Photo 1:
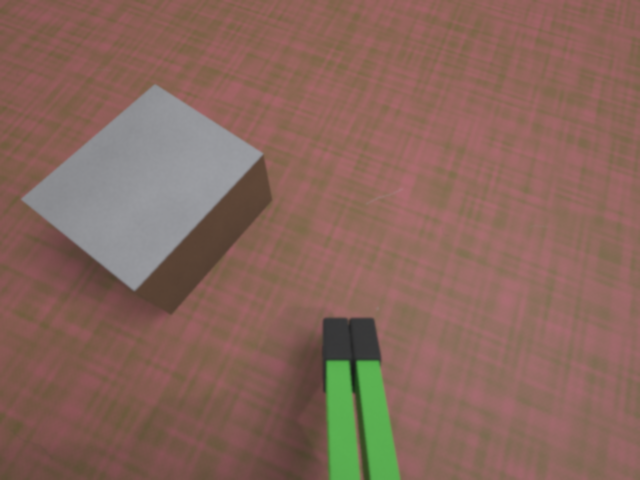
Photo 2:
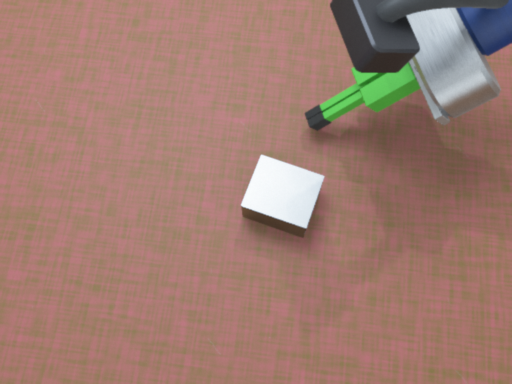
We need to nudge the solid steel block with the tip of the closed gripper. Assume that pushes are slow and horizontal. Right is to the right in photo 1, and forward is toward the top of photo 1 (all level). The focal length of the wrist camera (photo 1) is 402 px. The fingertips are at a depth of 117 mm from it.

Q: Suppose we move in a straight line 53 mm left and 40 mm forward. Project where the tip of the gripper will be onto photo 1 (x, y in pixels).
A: (181, 211)

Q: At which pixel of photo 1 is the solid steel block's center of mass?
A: (163, 199)

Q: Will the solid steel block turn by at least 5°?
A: No.

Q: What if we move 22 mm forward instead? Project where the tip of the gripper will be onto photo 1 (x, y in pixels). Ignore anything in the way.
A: (344, 262)

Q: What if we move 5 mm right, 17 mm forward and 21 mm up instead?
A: (370, 255)

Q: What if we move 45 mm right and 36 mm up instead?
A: (575, 306)

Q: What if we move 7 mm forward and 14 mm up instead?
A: (351, 298)

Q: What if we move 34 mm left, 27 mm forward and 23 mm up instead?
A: (221, 218)
